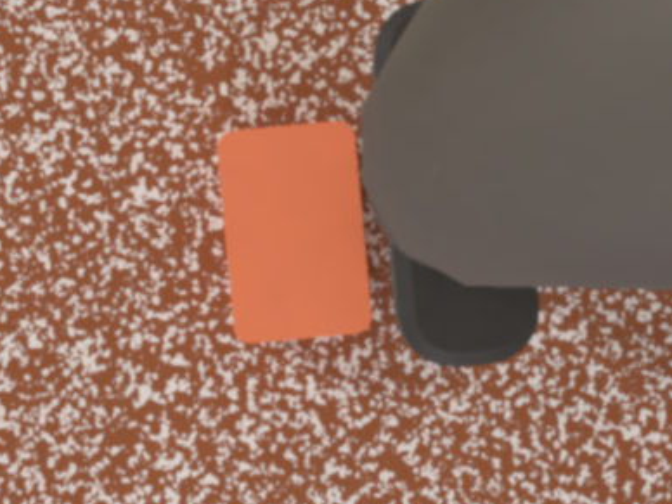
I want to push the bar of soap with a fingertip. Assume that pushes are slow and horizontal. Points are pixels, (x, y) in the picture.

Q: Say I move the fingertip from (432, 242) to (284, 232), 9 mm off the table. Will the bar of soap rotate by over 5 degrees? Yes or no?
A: No
